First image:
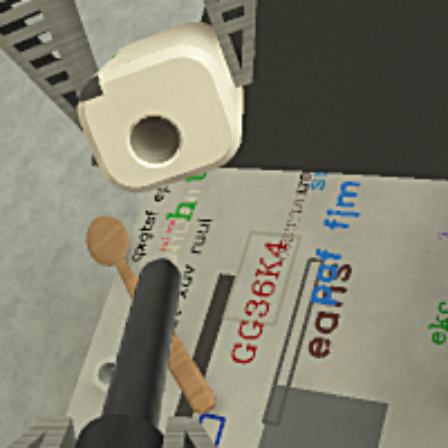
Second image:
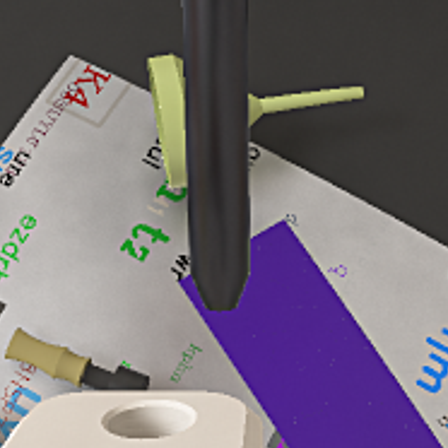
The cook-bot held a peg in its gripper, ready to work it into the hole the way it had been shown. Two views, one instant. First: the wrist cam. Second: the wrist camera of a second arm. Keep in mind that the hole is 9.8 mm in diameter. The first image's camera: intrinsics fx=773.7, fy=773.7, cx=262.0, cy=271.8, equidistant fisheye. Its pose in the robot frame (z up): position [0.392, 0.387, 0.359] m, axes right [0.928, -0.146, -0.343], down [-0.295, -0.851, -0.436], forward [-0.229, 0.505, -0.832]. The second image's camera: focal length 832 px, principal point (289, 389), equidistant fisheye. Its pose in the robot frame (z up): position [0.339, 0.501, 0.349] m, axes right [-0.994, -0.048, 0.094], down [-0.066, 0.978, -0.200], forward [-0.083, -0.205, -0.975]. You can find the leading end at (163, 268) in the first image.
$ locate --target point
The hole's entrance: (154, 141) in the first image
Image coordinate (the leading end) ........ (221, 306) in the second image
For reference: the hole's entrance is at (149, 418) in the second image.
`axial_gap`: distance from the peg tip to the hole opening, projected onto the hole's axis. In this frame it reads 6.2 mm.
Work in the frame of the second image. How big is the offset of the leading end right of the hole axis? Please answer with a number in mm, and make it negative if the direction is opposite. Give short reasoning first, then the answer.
Leading end at (221, 306), hole at (149, 418)
Gap along the axis ≈ 6.2 mm
Pushed straight in, it lands at (222, 349)
Its miss has a component of 76.0 px right
Scale that way ≈ 7.87 px/mm
Offset = 76.0 / 7.87 = 9.7 mm
Answer: +9.7
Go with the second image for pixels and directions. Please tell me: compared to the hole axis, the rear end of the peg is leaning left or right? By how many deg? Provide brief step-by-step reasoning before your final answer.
Leading end at (221, 306)
30 mm back along its center line: (216, 85)
If it were straight, that would be at (216, 85)
The difference has a component of 0.7 px left
At about 7.75 px/mm, that's 0.7 / 7.75 = 0.1 mm
Its rear end leans asin(0.1 / 30) = 0° that way
Answer: 0°
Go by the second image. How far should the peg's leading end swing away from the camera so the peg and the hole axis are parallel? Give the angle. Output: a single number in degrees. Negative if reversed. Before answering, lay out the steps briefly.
If it were straight, the peg would be seen about 74° from end-on
It's seen about 74° from end-on
Its rear end leans 74 - 74 = 0°
Answer: 0
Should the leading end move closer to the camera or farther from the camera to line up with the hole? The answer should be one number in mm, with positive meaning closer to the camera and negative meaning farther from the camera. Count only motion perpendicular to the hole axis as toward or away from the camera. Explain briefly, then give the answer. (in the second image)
The second image: leading end at (221, 306), hole at (149, 418)
The first image: leading end at (163, 268), hole at (154, 141)
Let g be the gap along the axis, d the offset away from the second image's camera, and s the offset to the right in the second image
s ≈ 9.6 mm
In the second image it looks 14.5 mm out along the axis: 0.91 g + 0.4 d - 0.02 s = 14.5
In the first image it looks 11.0 mm across the axis (right is positive): 0.77 d - 0.64 s = 11.0
Solving: g = 6.4 mm, d = 22.3 mm
Answer: +22.3
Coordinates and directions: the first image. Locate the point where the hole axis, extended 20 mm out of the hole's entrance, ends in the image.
(141, 173)
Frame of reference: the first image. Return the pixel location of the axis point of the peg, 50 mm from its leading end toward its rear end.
(130, 419)
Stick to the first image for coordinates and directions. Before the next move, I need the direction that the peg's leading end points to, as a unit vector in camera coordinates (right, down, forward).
[-0.02, -0.43, 0.90]
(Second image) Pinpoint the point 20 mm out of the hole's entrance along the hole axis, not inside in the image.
(138, 246)
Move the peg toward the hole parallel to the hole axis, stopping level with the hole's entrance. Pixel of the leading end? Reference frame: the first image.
(166, 255)
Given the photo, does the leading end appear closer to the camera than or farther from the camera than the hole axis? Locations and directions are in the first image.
farther
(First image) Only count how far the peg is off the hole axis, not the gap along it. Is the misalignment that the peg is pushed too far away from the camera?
Yes
